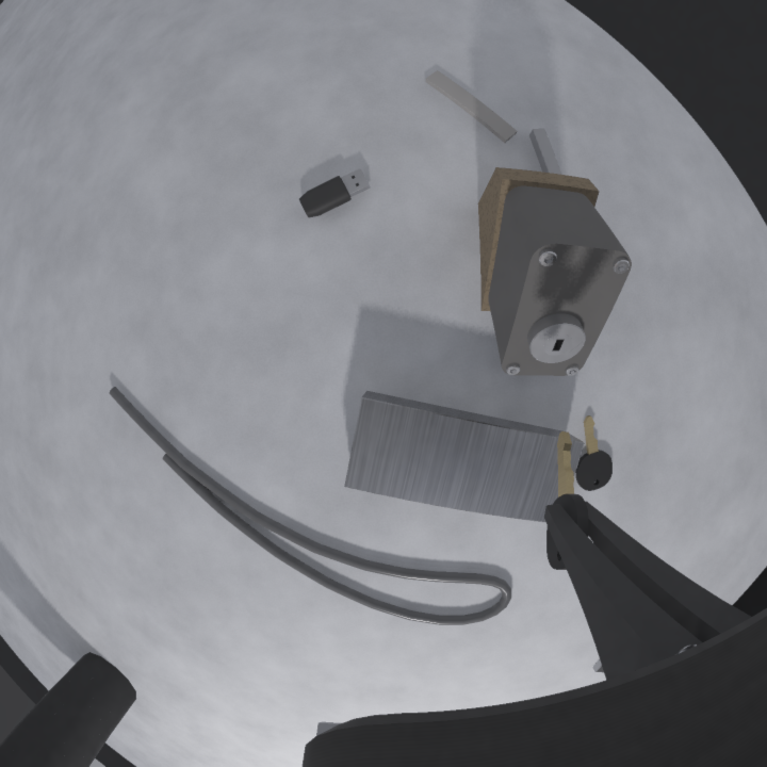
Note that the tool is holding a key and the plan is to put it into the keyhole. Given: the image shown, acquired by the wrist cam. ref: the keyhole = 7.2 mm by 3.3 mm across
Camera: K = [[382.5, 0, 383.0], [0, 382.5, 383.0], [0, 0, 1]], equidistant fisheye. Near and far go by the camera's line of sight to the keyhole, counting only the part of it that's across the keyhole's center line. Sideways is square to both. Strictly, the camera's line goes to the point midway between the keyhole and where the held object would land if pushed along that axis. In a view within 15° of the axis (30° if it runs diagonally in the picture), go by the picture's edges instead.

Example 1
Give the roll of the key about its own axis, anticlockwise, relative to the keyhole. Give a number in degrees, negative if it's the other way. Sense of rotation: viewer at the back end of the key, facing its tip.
-2.8
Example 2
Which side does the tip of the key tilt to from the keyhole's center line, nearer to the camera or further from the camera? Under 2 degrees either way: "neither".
nearer
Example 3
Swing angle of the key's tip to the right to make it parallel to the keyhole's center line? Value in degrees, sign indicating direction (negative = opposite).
-8.5
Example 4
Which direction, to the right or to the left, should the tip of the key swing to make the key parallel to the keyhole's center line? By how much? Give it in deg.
8.5 degrees left
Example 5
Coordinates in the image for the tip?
[564, 432]
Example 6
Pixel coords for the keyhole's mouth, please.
[558, 345]
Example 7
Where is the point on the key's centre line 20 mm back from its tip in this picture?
[566, 489]
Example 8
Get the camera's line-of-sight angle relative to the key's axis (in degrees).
68.3
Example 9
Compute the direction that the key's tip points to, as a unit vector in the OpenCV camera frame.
[0.14, -0.87, 0.47]
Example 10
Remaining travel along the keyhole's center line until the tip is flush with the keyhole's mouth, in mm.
38.5 mm
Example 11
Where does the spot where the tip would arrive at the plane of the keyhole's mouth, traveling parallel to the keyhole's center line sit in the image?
[543, 347]
